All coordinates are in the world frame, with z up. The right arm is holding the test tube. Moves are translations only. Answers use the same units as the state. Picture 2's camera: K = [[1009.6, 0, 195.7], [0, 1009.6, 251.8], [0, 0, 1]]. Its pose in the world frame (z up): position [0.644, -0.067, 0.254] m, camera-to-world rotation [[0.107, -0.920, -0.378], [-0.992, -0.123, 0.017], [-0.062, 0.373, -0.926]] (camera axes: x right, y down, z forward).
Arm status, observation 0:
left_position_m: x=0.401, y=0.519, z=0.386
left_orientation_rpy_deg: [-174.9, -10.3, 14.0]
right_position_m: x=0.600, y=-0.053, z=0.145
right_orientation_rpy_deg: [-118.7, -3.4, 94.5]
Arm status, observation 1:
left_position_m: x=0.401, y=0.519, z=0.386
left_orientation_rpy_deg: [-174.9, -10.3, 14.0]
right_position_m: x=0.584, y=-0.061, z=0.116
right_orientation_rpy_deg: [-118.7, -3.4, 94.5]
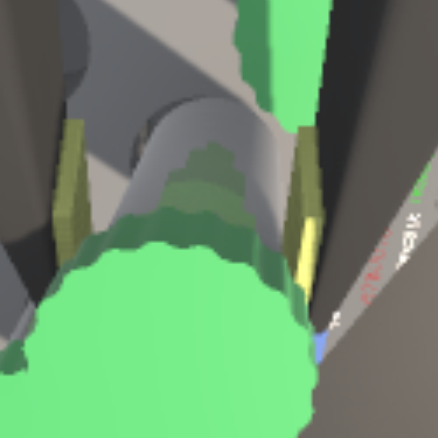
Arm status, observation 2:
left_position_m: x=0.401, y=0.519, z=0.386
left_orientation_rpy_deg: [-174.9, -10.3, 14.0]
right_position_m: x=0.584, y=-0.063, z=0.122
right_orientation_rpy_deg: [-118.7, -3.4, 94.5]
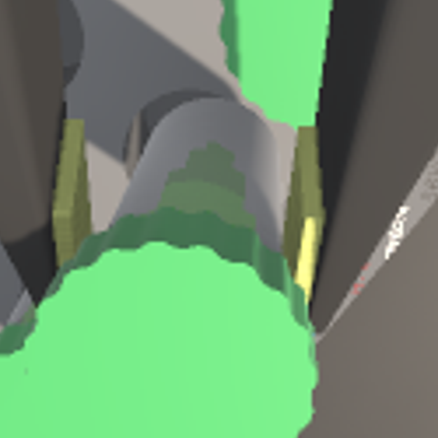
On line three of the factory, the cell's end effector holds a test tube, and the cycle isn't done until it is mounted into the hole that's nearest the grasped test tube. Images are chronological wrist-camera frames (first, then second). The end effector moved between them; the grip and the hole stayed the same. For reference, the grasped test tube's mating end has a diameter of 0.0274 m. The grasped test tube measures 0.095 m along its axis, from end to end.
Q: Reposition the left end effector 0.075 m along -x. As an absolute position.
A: x=0.326, y=0.519, z=0.386
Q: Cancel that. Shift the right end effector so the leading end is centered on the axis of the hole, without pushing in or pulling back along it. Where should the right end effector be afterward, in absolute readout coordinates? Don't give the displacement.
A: x=0.582, y=-0.058, z=0.122
